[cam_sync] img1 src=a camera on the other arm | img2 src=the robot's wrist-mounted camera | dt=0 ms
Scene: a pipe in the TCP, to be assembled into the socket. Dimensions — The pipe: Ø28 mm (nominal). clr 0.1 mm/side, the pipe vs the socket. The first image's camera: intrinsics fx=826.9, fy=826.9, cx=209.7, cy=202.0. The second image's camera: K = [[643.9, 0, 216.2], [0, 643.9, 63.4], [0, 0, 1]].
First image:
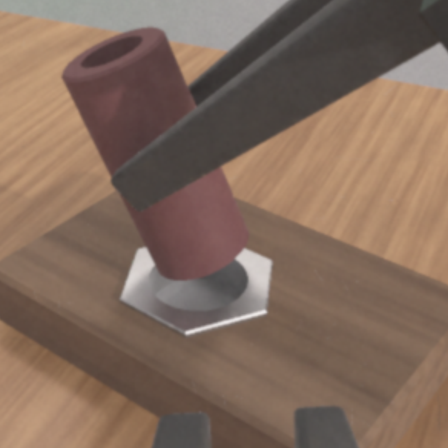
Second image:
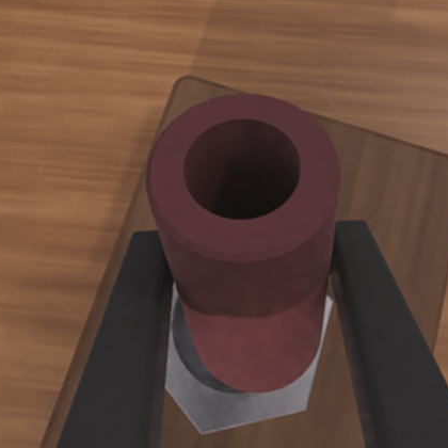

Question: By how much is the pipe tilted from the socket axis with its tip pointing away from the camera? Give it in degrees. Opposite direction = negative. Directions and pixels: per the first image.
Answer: -4
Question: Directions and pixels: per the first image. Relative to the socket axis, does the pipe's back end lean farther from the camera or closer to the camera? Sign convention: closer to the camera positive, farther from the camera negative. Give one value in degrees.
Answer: -4
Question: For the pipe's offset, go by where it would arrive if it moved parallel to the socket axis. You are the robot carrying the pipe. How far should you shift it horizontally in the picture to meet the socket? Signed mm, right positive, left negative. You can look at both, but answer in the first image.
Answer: -1 mm
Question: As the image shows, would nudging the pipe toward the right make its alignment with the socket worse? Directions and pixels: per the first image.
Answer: Yes
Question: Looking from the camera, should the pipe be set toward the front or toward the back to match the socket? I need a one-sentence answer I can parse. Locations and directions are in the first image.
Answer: It should be set toward the front.
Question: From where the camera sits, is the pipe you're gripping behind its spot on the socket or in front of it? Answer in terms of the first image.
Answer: Behind
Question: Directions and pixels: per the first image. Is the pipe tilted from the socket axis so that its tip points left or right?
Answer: right
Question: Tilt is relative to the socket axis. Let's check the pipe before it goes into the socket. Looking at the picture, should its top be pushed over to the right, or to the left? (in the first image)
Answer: Right
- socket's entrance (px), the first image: [198, 278]
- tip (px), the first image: [202, 249]
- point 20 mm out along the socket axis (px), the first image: [198, 219]
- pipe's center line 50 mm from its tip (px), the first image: [131, 93]
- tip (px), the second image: [256, 322]
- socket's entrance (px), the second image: [234, 323]
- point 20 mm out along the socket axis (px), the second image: [235, 327]
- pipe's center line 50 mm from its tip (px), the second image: [245, 207]
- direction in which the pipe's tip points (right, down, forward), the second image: [0.08, 0.66, 0.75]
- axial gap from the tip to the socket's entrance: 7 mm
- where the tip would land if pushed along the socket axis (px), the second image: [255, 321]
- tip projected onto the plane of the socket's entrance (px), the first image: [202, 268]
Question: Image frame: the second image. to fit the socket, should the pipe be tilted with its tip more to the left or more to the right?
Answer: left
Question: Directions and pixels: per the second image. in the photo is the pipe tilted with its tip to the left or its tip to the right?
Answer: right
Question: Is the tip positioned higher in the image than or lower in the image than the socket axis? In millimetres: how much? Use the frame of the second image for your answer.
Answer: higher, 1 mm
